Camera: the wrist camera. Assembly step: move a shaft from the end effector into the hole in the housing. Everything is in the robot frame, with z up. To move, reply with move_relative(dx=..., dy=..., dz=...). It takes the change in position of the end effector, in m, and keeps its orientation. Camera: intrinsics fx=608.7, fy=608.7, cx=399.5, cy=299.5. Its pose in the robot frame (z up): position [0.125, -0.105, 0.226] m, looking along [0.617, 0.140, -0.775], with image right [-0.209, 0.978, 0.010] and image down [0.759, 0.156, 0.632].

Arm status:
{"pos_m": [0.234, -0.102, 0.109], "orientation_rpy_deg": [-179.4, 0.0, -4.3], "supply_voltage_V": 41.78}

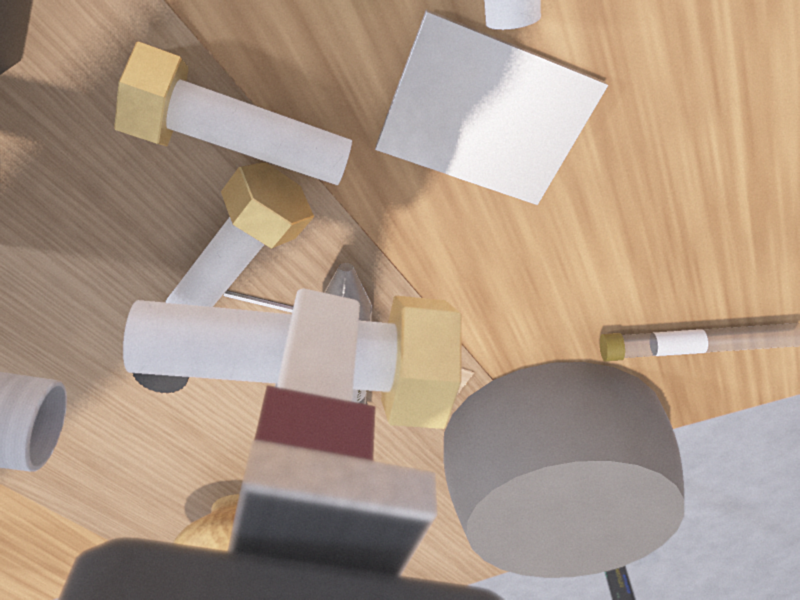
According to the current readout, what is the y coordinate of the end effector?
-0.102
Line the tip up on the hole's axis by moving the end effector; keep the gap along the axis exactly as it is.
move_relative(dx=0.025, dy=-0.001, dz=0.011)
